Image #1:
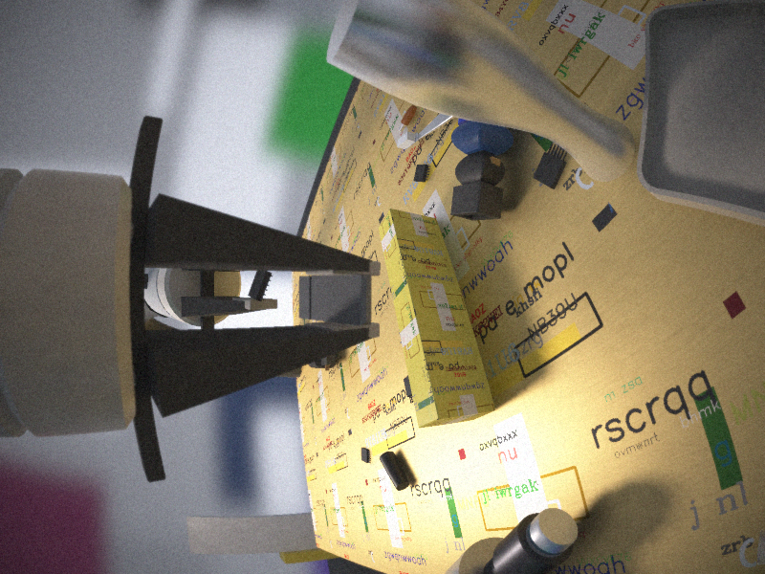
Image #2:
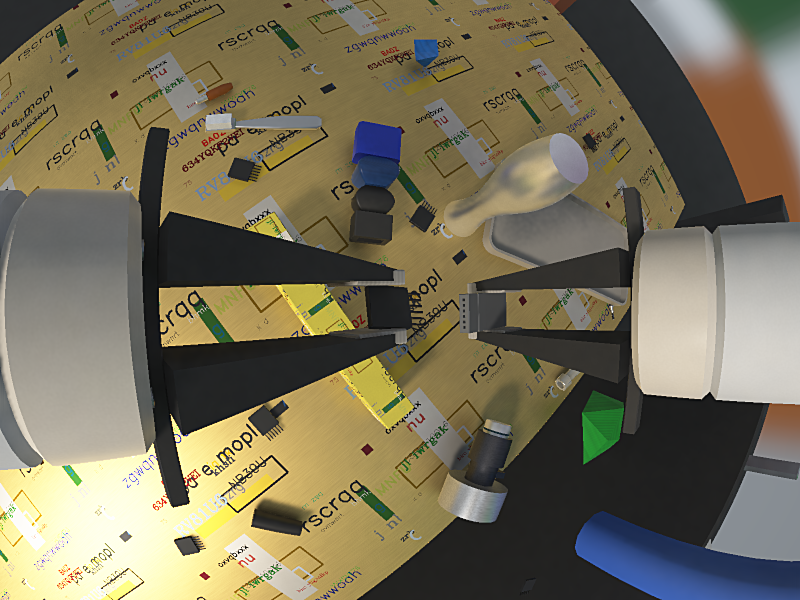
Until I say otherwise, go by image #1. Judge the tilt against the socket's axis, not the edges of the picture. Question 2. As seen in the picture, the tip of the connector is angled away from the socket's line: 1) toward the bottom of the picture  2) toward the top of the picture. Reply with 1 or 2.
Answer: 1
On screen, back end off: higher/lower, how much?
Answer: Higher, 6.1°
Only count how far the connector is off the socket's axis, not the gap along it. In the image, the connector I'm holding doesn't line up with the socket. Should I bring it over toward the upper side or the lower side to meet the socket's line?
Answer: lower
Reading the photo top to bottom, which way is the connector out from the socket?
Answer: Toward the top
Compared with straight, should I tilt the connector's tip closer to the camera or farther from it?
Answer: Farther from the camera.
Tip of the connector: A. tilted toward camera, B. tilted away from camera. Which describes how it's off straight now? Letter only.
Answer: A
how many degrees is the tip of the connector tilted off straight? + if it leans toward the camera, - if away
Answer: +13.5°
